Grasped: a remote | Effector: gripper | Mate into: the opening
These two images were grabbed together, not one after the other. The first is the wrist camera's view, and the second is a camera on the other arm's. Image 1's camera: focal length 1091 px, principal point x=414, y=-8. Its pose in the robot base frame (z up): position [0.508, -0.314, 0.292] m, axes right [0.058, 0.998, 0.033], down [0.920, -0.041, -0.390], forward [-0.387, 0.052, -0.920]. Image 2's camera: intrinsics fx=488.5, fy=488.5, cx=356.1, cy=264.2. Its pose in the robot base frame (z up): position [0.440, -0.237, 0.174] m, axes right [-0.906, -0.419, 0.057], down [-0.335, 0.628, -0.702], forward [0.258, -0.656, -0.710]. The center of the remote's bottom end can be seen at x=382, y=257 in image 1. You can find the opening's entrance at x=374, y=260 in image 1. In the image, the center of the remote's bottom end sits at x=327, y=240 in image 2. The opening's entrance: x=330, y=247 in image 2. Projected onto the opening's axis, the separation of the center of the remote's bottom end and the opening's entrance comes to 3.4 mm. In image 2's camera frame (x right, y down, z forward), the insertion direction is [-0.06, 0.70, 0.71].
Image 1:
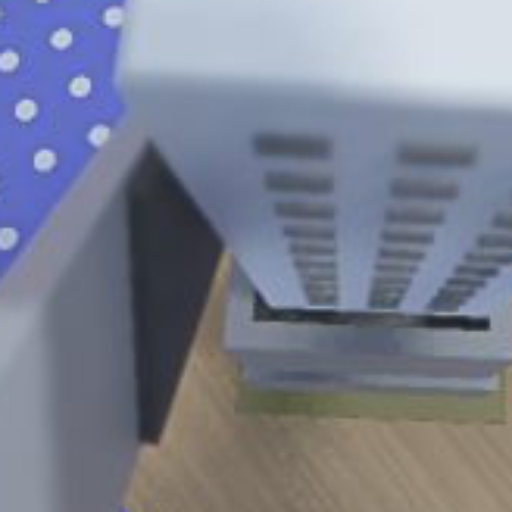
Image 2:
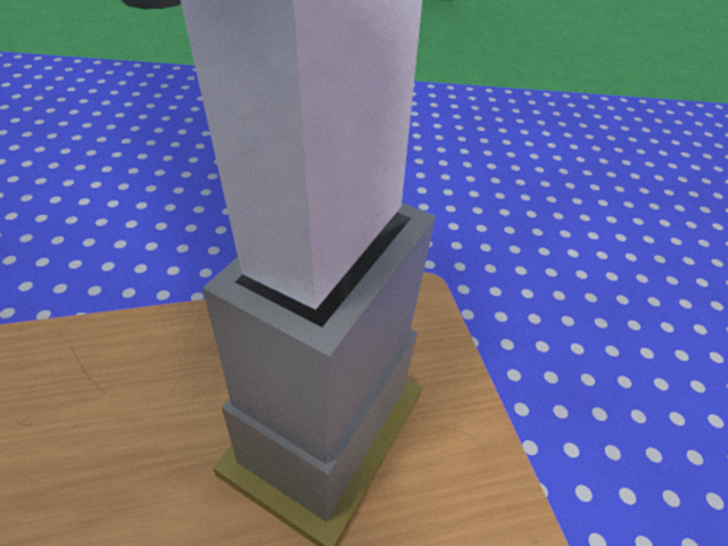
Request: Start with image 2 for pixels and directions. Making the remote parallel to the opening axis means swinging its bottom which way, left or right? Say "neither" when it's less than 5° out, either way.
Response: neither
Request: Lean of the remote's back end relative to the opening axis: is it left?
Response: yes
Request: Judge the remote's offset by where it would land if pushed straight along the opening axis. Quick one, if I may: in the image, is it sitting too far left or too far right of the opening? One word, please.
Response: left
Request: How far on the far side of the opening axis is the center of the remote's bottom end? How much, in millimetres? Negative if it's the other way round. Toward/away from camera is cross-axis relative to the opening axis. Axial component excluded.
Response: -1.2
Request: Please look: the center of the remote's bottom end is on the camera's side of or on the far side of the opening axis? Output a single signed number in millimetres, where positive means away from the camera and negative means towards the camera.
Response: -1.2
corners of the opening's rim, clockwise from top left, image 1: x=264, y=191, x=491, y=202, x=489, y=331, x=252, y=320
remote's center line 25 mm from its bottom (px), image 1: x=387, y=235
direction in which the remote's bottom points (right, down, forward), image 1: [-0.06, 0.36, 0.93]
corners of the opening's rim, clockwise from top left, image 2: x=234, y=282, x=336, y=187, x=411, y=217, x=322, y=327
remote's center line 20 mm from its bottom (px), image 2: x=324, y=166
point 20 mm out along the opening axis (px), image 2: x=332, y=176
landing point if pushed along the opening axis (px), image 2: x=327, y=250
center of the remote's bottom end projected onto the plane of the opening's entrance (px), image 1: x=382, y=260
